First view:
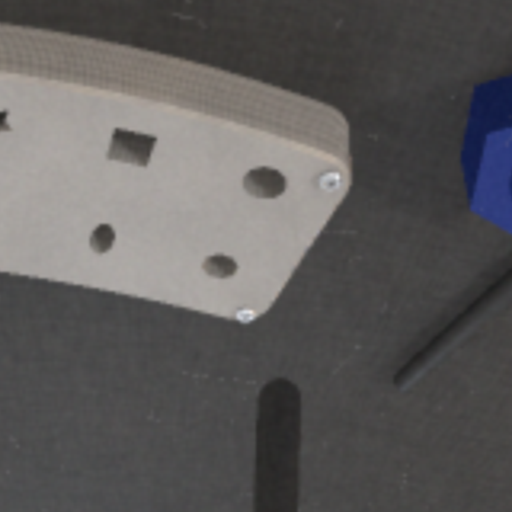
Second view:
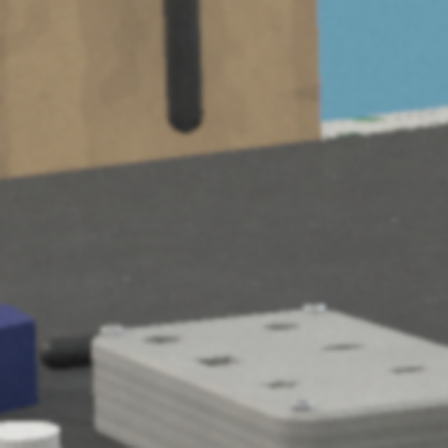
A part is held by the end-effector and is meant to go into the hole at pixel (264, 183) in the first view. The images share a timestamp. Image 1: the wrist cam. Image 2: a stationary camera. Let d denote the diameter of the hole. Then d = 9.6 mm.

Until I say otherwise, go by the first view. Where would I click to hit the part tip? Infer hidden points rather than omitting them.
(280, 382)
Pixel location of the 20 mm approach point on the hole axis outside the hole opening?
(260, 243)
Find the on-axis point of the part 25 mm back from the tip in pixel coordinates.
(275, 492)
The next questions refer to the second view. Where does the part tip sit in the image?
(185, 133)
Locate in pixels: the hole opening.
(162, 339)
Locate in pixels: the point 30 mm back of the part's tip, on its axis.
(181, 1)
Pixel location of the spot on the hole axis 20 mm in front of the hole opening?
(159, 251)
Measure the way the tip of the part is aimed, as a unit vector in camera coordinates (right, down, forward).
[0.05, 0.99, 0.12]
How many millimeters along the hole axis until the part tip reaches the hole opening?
44.7 mm
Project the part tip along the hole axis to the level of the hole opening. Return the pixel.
(192, 327)
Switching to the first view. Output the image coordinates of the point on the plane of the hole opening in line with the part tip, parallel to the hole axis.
(286, 231)
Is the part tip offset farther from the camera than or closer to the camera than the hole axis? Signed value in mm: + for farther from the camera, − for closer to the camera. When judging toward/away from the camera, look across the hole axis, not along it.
14.6
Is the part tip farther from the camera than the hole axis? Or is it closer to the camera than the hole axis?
farther
